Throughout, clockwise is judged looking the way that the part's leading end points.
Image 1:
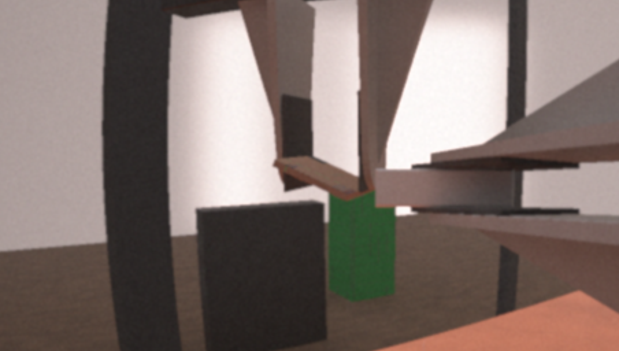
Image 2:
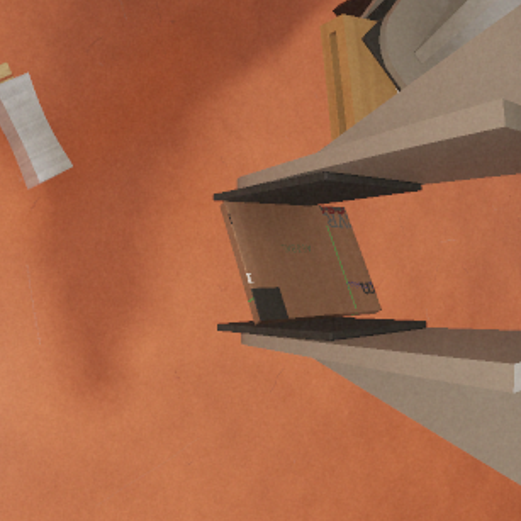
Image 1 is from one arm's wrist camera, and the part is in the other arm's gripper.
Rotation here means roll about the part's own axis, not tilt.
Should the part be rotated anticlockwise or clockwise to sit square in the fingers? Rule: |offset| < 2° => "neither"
clockwise

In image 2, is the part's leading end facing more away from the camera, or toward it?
away
